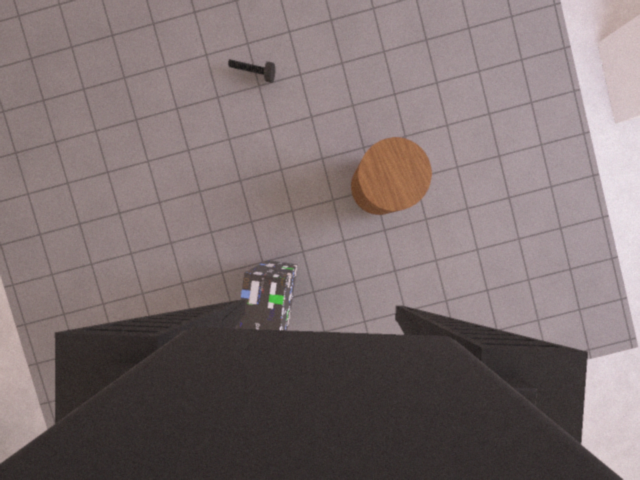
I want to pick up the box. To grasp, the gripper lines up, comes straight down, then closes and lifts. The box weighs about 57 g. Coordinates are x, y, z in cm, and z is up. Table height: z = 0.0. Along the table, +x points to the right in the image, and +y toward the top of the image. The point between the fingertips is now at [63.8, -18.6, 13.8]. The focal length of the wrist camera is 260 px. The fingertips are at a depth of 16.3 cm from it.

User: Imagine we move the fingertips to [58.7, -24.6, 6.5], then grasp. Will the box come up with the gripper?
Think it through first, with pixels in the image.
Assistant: Open fingertips: [213, 348] and [315, 351]
Their height above the table: 6.5 cm
Way in: clear.
The fingers overlap it by 2.5 cm from their tips.
Width at the pads: 3.5 cm
Once gripped, the pads press on it head-on.
Weight: about 57 g
Center of mass: [270, 303], 3.6 cm horizontally from the middle of where it's gripped
The pads can hold that.
Answer: Yes

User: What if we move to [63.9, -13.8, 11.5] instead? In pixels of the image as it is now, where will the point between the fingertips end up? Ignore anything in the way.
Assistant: [322, 233]

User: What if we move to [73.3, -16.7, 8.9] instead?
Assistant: [437, 269]

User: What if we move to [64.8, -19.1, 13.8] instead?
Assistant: [335, 318]

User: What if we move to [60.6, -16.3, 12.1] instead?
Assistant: [274, 269]

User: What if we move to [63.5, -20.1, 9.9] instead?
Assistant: [316, 313]

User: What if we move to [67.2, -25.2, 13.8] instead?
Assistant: [373, 413]

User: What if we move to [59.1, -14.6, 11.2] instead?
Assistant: [255, 243]

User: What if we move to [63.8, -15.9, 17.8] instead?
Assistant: [319, 280]
